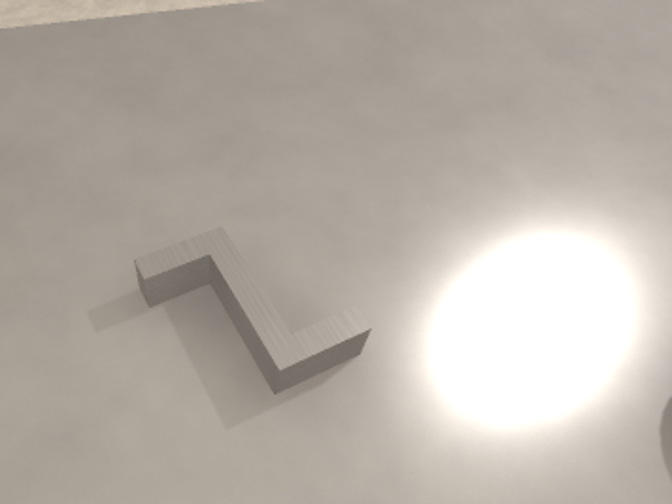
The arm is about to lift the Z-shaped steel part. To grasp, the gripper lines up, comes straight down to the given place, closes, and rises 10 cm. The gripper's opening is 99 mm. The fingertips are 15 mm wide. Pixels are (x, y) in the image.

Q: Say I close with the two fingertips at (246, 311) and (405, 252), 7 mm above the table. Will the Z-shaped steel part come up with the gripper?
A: No.
